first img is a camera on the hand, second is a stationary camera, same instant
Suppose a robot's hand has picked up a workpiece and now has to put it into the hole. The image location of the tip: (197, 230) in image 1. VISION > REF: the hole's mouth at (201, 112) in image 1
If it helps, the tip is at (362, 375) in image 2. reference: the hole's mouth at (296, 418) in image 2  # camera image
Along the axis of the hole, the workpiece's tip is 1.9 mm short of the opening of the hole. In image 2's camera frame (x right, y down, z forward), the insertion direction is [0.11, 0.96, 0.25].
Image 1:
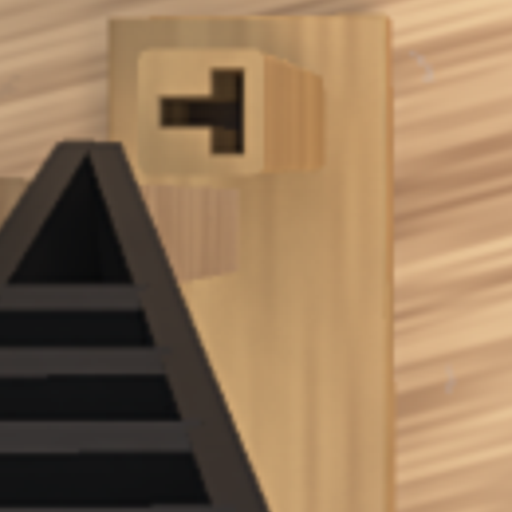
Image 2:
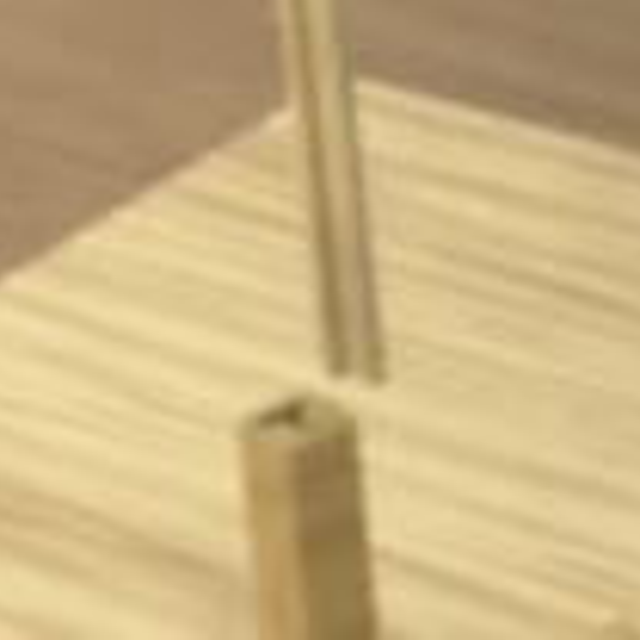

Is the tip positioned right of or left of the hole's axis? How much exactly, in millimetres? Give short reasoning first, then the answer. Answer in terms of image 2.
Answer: Tip at (362, 375), hole at (296, 418)
Gap along the axis ≈ 1.9 mm
Pushed straight in, it lands at (364, 389)
Its miss has a component of 70.5 px right
Scale that way ≈ 8.31 px/mm
Offset = 70.5 / 8.31 = 8.5 mm
Answer: 8.5 mm right
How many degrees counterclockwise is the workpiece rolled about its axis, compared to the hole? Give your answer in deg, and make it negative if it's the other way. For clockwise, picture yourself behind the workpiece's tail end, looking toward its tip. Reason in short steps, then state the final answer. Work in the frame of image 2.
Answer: Across its tip, its midline runs from (339, 385) to (385, 364)
Matched to the hole, that would run from (339, 385) to (385, 364)
So it's rolled about 0°
Answer: 0
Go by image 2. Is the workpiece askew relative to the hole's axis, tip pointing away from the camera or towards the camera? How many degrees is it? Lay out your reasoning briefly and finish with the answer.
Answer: If it were straight, the workpiece would be seen about 63° from end-on
It's seen about 61° from end-on
Its tail end leans 63 - 61 = 2° towards the camera, so its tip points away from the camera
Answer: 2° away
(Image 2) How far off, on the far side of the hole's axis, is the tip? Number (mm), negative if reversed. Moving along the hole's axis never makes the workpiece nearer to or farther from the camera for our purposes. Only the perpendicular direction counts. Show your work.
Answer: Tip at (362, 375), hole at (296, 418)
Gap along the axis ≈ 1.9 mm
Pushed straight in, it lands at (364, 389)
Its miss has a component of 22.9 px away from the camera
Scale that way ≈ 4.0 px/mm
Offset = 22.9 / 4.0 = 5.7 mm
Answer: 5.7
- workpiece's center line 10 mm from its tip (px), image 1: (175, 232)
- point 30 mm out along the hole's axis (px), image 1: (134, 102)
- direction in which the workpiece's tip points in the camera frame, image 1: [0.02, 0.08, 1.00]
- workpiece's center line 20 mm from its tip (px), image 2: (345, 225)
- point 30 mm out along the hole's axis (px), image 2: (271, 188)
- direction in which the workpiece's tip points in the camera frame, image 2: [0.12, 0.95, 0.28]
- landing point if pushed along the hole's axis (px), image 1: (201, 229)
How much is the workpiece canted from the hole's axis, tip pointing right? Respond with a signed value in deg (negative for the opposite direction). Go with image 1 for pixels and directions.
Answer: 1
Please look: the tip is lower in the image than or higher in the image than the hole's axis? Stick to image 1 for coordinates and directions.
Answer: lower
